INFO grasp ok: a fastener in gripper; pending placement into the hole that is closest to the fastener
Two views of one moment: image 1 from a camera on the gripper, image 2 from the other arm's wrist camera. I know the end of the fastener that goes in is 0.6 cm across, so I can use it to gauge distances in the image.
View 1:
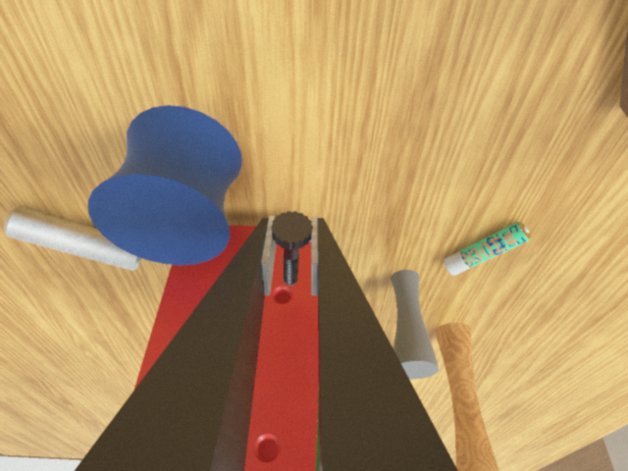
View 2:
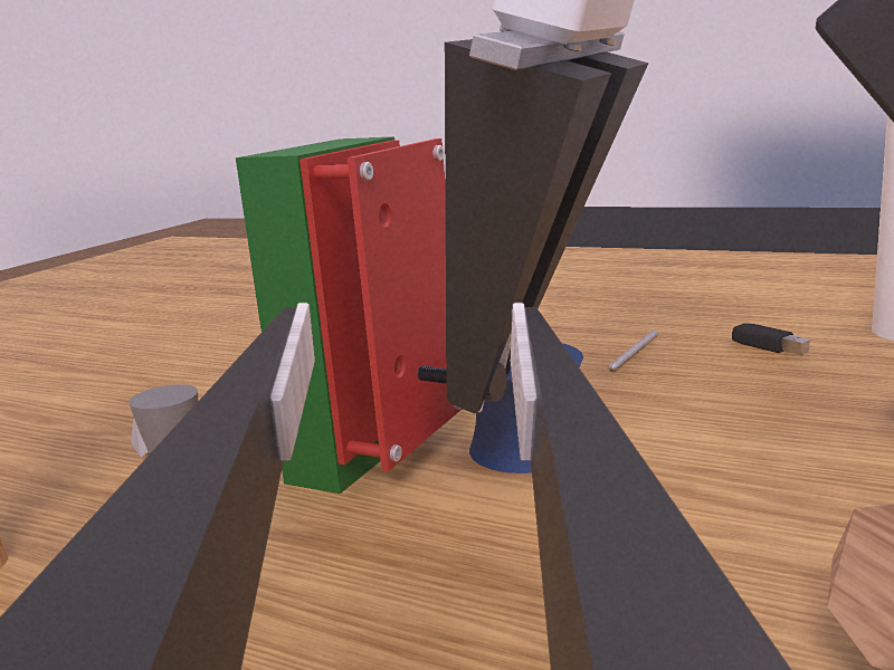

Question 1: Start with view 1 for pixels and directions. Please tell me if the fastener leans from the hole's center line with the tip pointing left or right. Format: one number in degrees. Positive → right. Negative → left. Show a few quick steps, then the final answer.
Tip at (290,279)
30 mm back along its center line: (291,232)
If it were straight, that would be at (286,231)
The difference has a component of 5.0 px right
At about 2.87 px/mm, that's 5.0 / 2.87 = 1.7 mm
Its back end leans asin(1.7 / 30) = 3° that way, so its tip points left
Answer: -3
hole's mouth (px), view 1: (282,295)
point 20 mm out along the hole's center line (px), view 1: (279,267)
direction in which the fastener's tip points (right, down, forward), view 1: [-0.06, 0.63, 0.77]
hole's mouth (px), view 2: (400,366)
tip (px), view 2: (421,372)
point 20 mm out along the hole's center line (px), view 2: (445,370)
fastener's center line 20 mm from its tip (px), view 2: (466,378)
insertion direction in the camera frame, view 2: [-0.89, -0.07, 0.45]
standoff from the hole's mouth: 11.4 mm
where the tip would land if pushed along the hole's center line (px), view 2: (395,370)
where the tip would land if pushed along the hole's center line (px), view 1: (291,294)
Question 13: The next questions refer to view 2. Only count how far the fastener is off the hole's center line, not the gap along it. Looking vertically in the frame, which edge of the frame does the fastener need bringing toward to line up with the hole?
The top edge
